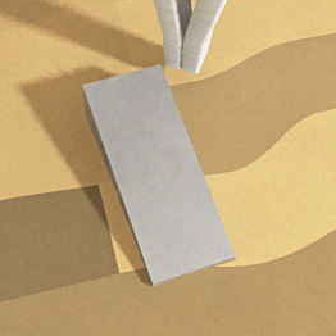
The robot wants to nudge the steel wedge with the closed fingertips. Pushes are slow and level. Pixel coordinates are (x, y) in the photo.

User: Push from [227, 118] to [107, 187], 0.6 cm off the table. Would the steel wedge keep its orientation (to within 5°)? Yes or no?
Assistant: No
